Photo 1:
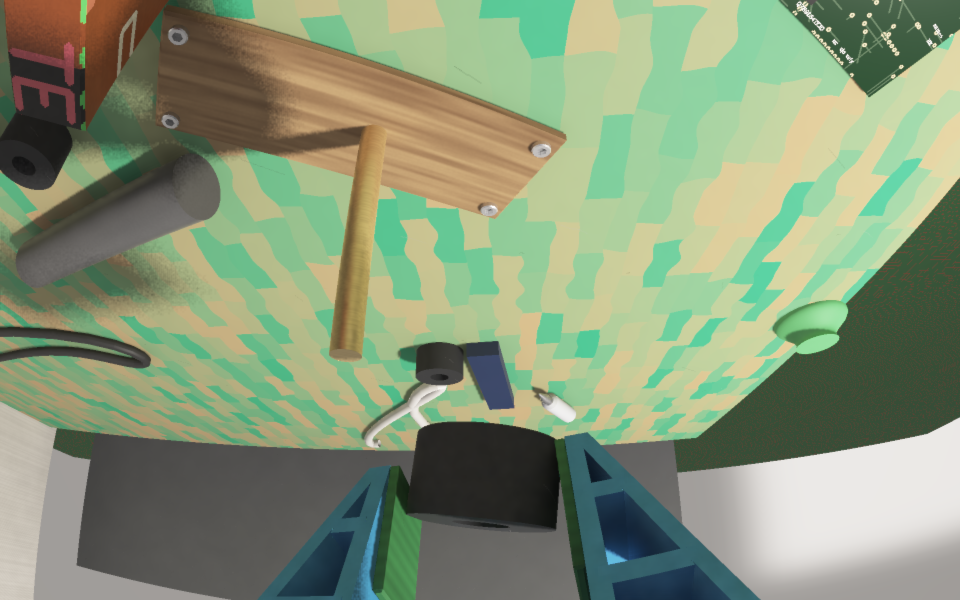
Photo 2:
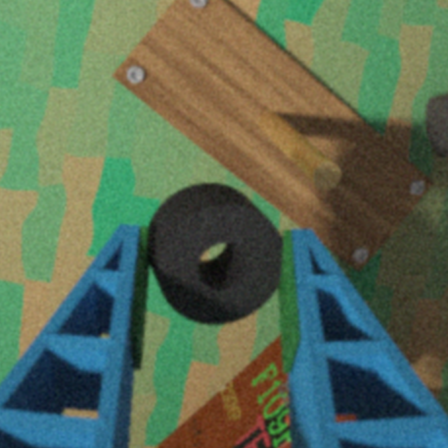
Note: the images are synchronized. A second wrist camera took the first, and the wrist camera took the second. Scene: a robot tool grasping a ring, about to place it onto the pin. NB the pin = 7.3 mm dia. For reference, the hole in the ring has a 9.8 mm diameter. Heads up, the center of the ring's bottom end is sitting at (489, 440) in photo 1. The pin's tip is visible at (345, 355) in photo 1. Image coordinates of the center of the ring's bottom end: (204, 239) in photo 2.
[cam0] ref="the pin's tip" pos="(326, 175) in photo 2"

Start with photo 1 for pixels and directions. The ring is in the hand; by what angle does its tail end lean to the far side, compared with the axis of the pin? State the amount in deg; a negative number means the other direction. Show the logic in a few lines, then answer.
Leading end at (489, 440)
10 mm back along its center line: (483, 496)
If it were straight, that would be at (490, 497)
The difference has a component of 0.3 px to the far side
At about 1.18 px/mm, that's 0.3 / 1.18 = 0.3 mm
Its tail end leans asin(0.3 / 10) = 2° that way, so its leading end points to the near side
Answer: 2

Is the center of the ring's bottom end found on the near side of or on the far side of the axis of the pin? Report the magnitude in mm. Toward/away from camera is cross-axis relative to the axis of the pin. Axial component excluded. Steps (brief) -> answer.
Photo 1: leading end at (489, 440), pin at (345, 355)
Photo 2: leading end at (204, 239), pin at (326, 175)
Let g be the gap along the axis, d the offset away from photo 1's camera, and s the offset to the right in photo 1
s ≈ 28.6 mm
In photo 1 it looks 12.5 mm out along the axis: 0.93 g + 0.37 d - 0.05 s = 12.5
In photo 2 it looks 27.2 mm across the axis (down is positive): -0.92 d + 0.4 s = 27.2
Solving: g = 21.8 mm, d = -17.1 mm
Answer: 17.1 mm to the near side

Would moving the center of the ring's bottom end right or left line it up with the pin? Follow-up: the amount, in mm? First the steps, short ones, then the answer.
Leading end at (489, 440), pin at (345, 355)
Gap along the axis ≈ 22.0 mm
Pushed straight on, it lands at (487, 328)
Its miss has a component of 141.0 px right
Scale that way ≈ 4.94 px/mm
Offset = 141.0 / 4.94 = 28.5 mm
Answer: 28.5 mm left

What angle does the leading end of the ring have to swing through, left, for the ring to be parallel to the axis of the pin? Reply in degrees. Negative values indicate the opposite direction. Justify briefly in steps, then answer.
Leading end at (489, 440)
10 mm back along its center line: (483, 496)
If it were straight, that would be at (490, 497)
The difference has a component of 6.7 px left
At about 5.83 px/mm, that's 6.7 / 5.83 = 1.1 mm
Its tail end leans asin(1.1 / 10) = 6° that way, so its leading end points right
Answer: 6
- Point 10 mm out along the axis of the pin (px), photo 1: (341, 399)
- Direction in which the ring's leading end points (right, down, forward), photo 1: [0.11, -0.88, 0.46]
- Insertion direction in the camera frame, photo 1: [-0.01, -0.88, 0.48]
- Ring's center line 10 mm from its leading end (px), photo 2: (216, 257)
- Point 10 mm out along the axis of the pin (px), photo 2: (339, 187)
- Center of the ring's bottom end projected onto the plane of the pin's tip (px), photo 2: (193, 206)
